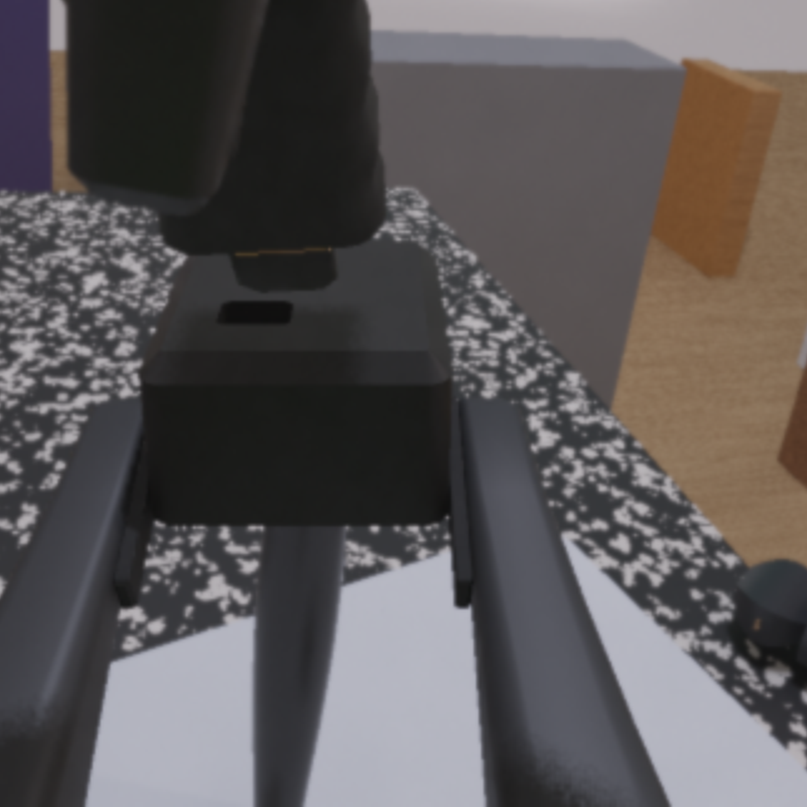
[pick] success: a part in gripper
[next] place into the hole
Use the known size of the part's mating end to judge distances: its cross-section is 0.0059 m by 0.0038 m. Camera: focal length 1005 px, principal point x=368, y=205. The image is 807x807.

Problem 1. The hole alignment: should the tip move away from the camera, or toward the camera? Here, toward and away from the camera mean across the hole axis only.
away
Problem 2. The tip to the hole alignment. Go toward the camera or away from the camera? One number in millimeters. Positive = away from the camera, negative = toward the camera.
28.3
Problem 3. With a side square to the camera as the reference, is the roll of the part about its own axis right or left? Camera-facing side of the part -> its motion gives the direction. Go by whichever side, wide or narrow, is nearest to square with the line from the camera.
left
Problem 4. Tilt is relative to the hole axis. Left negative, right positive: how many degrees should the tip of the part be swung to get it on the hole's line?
-7°
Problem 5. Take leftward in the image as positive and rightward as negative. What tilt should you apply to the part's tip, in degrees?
7°
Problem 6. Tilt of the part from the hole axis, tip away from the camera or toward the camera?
away
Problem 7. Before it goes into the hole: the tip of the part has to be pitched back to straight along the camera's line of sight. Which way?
Toward the lens
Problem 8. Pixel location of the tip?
x=292, y=272
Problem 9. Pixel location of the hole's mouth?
x=255, y=312
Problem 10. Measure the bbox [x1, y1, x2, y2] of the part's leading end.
[256, 251, 326, 293]
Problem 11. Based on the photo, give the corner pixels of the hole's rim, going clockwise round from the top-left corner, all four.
x=222, y=301, x=293, y=301, x=290, y=324, x=215, y=325
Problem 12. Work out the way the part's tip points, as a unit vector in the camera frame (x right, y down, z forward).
[0.07, 0.58, 0.81]
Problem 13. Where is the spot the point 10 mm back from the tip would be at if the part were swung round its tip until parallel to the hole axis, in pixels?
x=286, y=112
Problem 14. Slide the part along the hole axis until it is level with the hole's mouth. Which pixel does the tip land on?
x=300, y=510
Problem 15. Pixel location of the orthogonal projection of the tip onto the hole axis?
x=246, y=130
